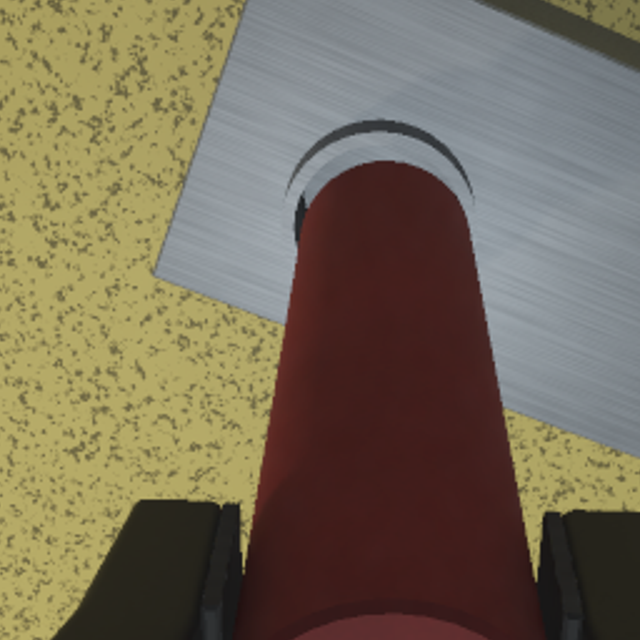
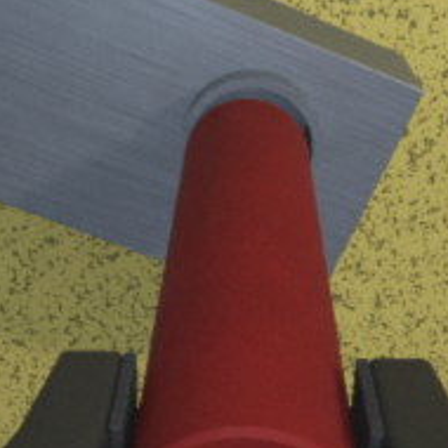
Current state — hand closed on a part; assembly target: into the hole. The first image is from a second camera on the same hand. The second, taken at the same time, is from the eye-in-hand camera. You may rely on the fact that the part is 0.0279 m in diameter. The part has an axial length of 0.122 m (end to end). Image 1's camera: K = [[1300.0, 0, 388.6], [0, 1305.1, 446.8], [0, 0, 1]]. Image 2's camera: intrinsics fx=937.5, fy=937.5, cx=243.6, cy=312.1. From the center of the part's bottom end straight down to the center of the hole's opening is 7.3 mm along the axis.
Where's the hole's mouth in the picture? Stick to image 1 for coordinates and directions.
[379, 230]
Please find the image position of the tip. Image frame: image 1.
[385, 245]
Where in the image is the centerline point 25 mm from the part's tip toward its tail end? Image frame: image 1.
[386, 301]
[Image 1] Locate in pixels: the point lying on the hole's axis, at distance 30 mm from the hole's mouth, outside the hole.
[378, 296]
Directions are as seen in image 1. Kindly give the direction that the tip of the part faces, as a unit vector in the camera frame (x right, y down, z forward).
[-0.01, -0.47, 0.88]
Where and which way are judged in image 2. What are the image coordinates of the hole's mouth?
[251, 149]
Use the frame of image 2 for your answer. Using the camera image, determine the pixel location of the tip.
[246, 159]
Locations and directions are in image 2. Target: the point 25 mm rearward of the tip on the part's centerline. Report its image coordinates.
[246, 201]
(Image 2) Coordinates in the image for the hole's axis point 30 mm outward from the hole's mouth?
[252, 197]
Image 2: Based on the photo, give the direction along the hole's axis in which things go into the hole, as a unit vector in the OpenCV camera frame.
[0.00, -0.48, 0.88]
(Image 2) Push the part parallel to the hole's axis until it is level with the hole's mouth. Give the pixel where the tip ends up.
[246, 148]
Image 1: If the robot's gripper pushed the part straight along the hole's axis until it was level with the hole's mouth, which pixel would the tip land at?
[385, 230]
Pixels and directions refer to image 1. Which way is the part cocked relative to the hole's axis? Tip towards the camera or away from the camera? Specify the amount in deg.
0.3 degrees away
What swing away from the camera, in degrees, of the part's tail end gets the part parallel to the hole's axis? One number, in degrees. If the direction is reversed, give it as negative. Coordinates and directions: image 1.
+0.3
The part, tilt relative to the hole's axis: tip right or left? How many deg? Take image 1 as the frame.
0.2 degrees left
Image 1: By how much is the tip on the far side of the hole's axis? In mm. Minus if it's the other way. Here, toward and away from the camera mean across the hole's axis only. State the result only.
+0.1
